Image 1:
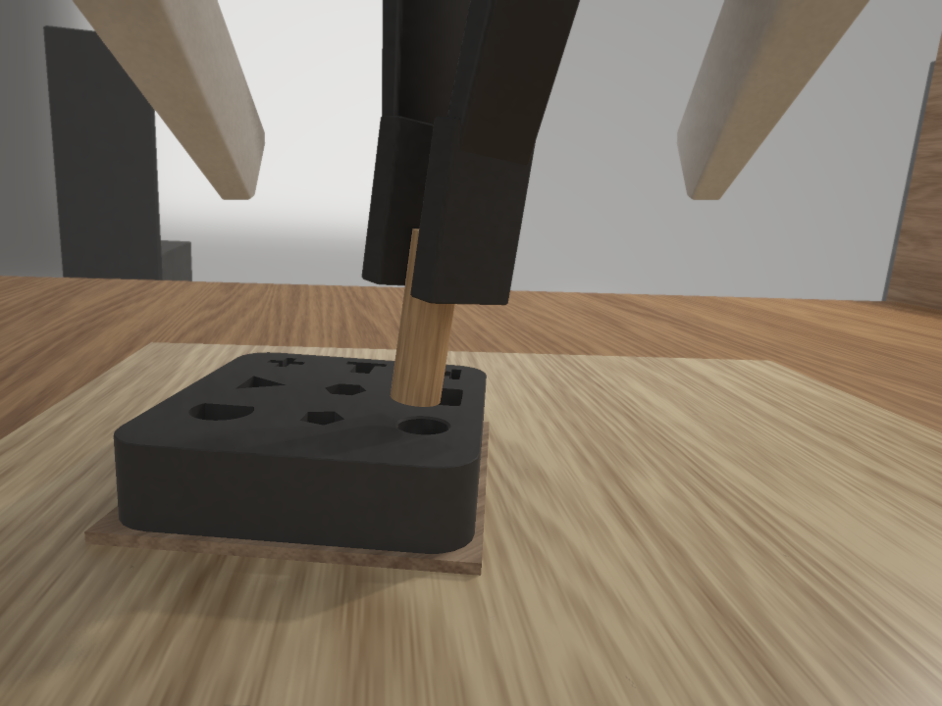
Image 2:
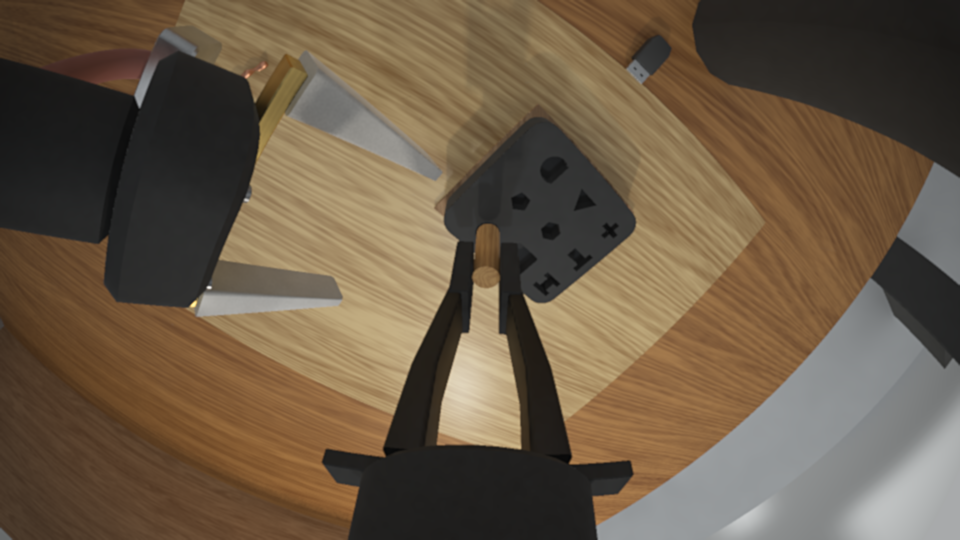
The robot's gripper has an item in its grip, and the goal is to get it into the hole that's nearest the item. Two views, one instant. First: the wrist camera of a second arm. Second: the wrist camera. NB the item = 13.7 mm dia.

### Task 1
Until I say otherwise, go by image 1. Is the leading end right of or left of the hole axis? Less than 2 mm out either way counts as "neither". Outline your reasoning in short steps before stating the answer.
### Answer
Leading end at [415, 398], hole at [423, 424]
Gap along the axis ≈ 8.3 mm
Pushed straight in, it lands at [414, 427]
Its miss has a component of 9.0 px left
Scale that way ≈ 3.61 px/mm
Offset = 9.0 / 3.61 = 2.5 mm
So: left
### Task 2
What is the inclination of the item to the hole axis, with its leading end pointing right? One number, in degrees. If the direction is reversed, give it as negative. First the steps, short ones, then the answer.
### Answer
Leading end at [415, 398]
20 mm back along its center line: [425, 327]
If it were straight, that would be at [418, 326]
The difference has a component of 7.0 px right
At about 3.76 px/mm, that's 7.0 / 3.76 = 1.9 mm
Its rear end leans asin(1.9 / 20) = 5° that way, so its leading end points left
So: -5
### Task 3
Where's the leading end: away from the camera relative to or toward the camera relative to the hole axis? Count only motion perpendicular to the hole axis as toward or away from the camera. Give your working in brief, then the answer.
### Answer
Image 1: leading end at [415, 398], hole at [423, 424]
Image 2: leading end at [488, 233], hole at [487, 232]
Let g be the gap along the axis, d the offset away from image 1's camera, and s the offset to the right in image 1
s ≈ -2.5 mm
In image 1 it looks 7.1 mm out along the axis: 0.94 g + 0.33 d = 7.1
In image 2 it looks 0.2 mm across the axis (right is positive): 0.74 d - 0.68 s = 0.2
Solving: g = 8.3 mm, d = -2.0 mm
So: toward
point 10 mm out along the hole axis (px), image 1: [424, 390]
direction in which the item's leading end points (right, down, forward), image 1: [-0.15, 0.96, 0.22]
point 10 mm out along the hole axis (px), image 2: [488, 239]
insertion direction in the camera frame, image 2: [-0.03, -0.51, 0.86]
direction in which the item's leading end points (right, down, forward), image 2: [0.03, -0.57, 0.82]
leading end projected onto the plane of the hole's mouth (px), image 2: [487, 228]
